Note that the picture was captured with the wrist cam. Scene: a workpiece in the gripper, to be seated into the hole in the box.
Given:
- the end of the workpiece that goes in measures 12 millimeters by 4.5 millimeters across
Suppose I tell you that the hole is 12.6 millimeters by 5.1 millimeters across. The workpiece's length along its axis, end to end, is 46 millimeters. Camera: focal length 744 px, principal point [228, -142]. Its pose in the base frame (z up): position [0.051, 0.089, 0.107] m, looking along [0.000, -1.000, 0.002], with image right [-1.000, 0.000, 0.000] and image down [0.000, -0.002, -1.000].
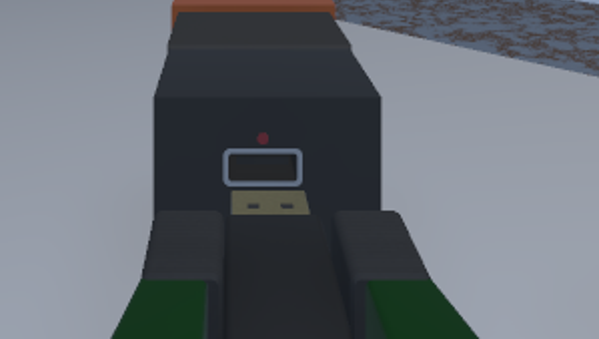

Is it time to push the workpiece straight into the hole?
Yes. It's lined up and straight, so slide it straight in.

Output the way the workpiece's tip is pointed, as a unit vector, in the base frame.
[0.00, -1.00, 0.00]

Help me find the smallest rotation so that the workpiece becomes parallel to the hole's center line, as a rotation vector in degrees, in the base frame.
[0, 0, 0]

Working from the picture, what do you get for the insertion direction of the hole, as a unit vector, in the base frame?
[0.00, -1.00, 0.00]

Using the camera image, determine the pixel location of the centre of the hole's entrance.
[262, 167]

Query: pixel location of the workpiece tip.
[268, 203]

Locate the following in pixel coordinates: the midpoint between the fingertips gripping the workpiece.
[277, 284]

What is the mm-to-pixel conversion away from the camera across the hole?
5.5

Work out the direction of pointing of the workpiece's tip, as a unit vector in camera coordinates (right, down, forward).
[0.00, 0.00, 1.00]

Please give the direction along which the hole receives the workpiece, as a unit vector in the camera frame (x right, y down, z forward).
[0.00, 0.00, 1.00]

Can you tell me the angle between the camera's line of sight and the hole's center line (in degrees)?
23°

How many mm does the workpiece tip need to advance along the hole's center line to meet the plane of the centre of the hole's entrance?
14.3 mm

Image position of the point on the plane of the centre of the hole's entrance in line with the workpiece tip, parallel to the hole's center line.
[264, 167]

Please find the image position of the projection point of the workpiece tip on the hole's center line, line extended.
[266, 203]

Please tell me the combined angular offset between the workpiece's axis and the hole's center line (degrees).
0°
